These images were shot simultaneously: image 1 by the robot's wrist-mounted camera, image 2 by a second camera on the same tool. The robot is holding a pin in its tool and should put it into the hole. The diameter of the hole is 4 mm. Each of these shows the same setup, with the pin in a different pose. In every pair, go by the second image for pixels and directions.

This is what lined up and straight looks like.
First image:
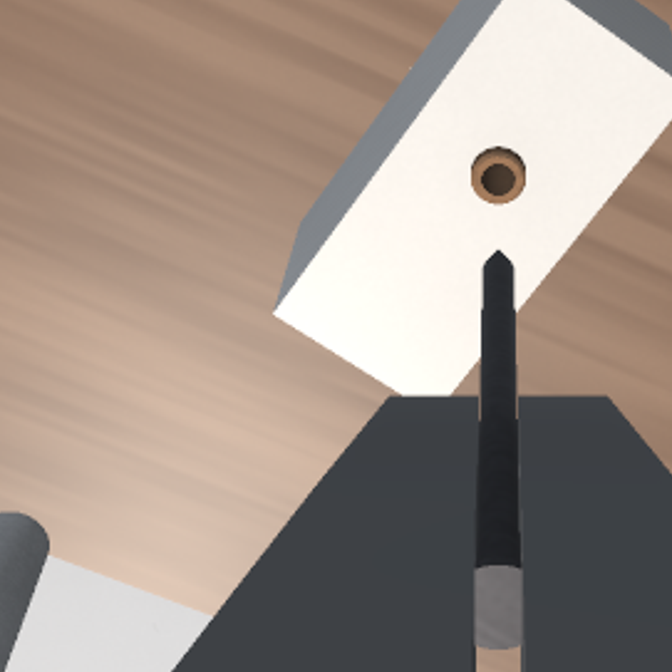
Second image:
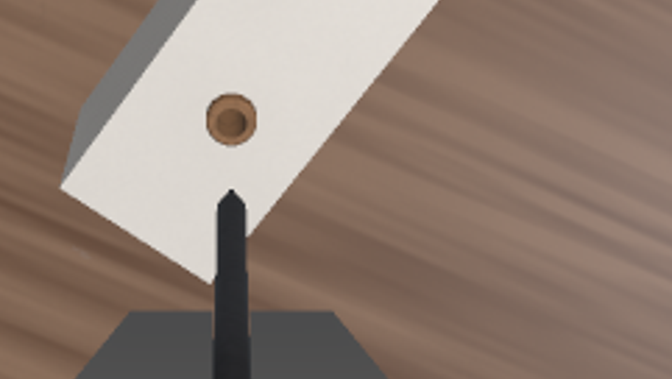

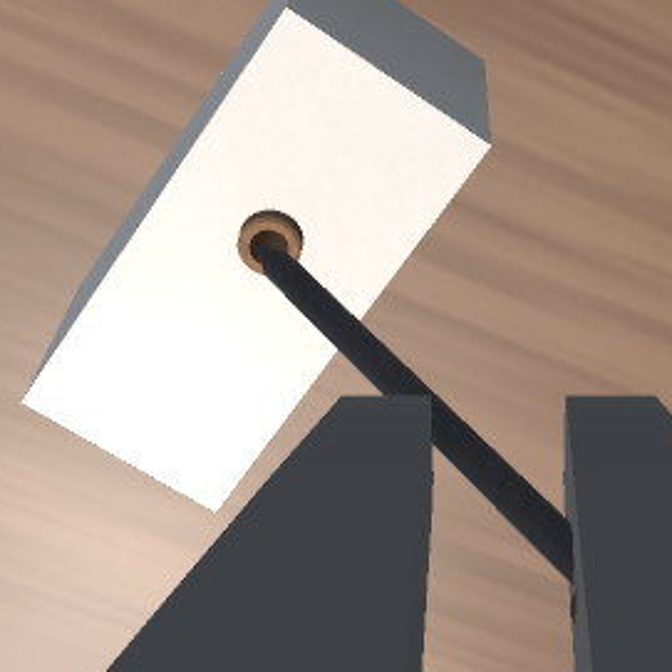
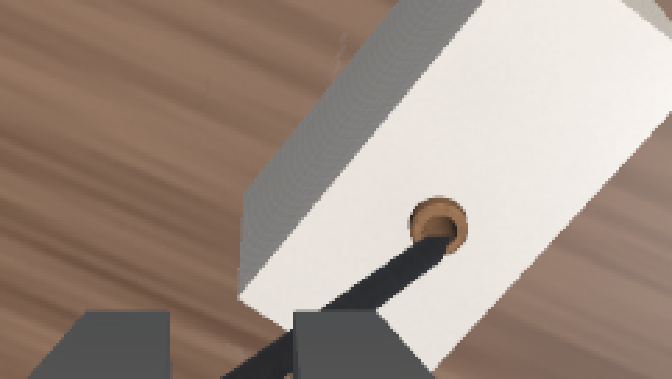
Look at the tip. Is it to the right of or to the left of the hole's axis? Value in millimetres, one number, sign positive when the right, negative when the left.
0.9

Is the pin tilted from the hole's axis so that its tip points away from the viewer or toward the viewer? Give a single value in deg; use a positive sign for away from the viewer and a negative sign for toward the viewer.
14
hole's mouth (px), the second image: (439, 231)
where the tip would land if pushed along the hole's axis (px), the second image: (448, 235)
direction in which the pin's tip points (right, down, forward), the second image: [0.52, -0.30, 0.80]

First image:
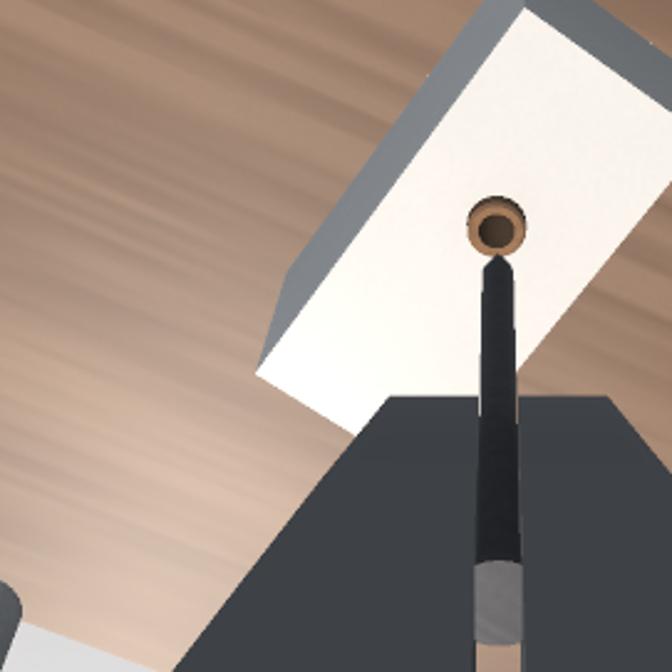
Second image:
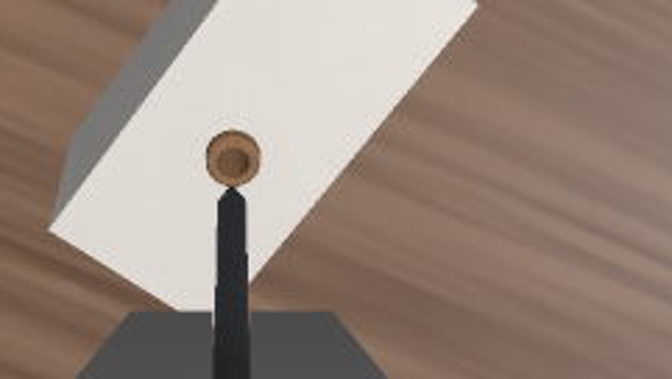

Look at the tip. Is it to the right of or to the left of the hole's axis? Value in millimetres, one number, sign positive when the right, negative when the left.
-0.1

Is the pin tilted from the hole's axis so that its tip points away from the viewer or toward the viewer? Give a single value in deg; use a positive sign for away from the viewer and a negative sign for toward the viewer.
0
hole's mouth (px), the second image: (233, 163)
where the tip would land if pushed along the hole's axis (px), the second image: (231, 162)
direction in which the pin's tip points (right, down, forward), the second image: [0.00, -0.45, 0.89]

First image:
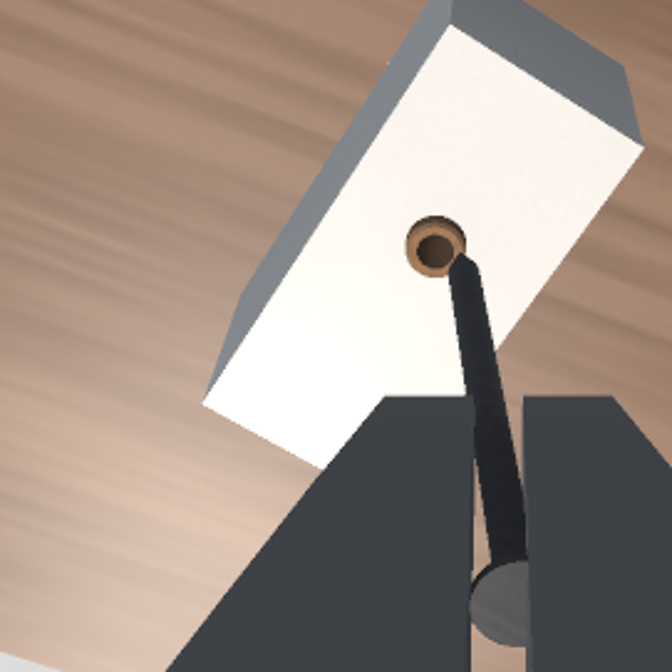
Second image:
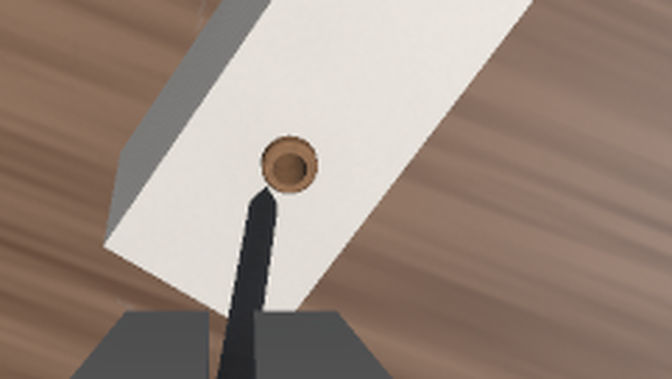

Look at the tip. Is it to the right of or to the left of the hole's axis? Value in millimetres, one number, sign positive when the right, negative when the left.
-2.8

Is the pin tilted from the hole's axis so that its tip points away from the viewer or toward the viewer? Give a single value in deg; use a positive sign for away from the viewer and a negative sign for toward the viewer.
0
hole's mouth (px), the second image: (289, 169)
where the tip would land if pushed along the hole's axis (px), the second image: (265, 178)
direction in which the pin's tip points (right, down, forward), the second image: [0.09, -0.44, 0.89]

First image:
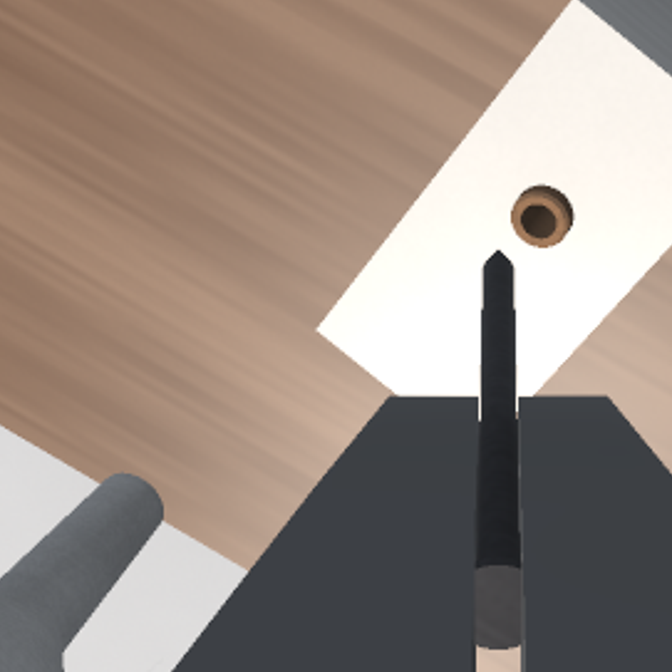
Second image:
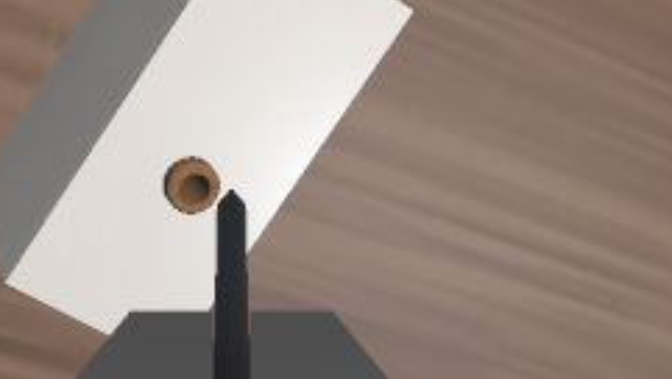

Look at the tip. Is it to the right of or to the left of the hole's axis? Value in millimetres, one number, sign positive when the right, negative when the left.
2.9

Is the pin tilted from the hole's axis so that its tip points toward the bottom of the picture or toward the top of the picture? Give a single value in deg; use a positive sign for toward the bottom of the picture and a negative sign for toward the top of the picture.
-2
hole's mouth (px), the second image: (194, 189)
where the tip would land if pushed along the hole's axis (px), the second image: (218, 174)
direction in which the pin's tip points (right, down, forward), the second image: [0.00, -0.44, 0.90]

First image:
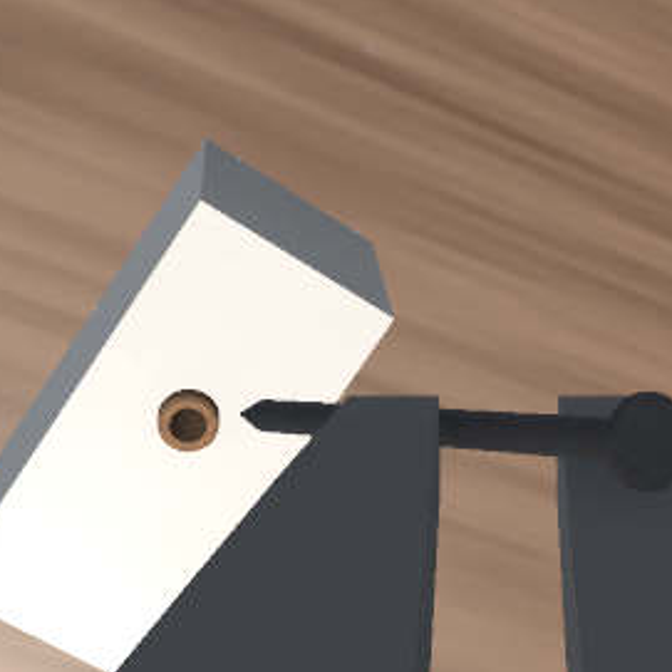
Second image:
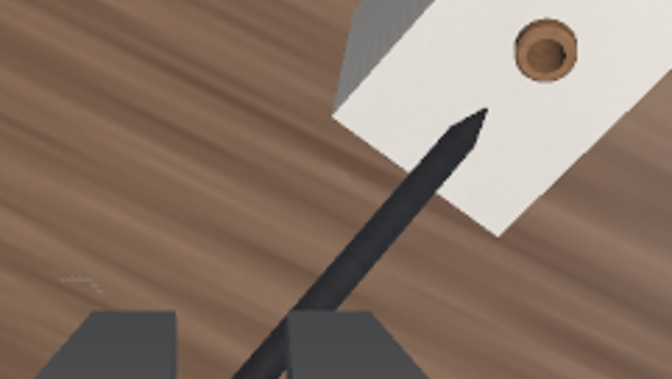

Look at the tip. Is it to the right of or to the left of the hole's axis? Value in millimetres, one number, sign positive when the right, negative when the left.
-6.3

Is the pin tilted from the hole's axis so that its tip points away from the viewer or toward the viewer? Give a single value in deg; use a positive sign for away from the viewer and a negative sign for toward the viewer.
-15
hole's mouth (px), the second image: (546, 56)
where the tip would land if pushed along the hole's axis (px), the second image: (486, 82)
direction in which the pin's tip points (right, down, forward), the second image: [0.59, -0.64, 0.49]
